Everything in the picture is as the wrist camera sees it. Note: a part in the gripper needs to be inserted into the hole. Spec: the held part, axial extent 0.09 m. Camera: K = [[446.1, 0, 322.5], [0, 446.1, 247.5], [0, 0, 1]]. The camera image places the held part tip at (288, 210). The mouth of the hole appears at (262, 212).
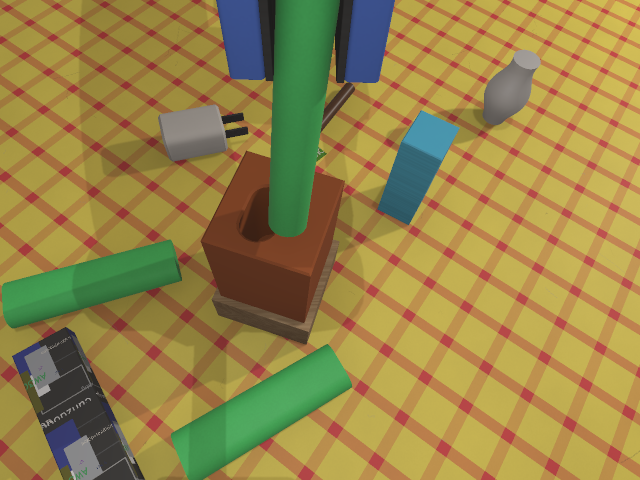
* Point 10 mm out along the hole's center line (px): (261, 199)
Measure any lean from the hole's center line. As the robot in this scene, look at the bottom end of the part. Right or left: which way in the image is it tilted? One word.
left
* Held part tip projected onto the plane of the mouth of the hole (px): (287, 222)
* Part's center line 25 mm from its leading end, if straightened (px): (288, 172)
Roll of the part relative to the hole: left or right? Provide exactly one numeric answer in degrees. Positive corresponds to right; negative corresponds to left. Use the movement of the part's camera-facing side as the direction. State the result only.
18
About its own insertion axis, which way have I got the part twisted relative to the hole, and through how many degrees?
Counterclockwise, through 18 degrees.
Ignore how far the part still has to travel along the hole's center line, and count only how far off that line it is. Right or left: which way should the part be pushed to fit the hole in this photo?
It should be pushed to the left.
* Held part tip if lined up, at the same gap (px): (261, 199)
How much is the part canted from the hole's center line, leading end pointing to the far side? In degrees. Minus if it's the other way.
-9
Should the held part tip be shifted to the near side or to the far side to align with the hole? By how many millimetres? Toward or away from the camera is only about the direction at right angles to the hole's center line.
5.2 mm to the far side
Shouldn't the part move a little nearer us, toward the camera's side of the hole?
No
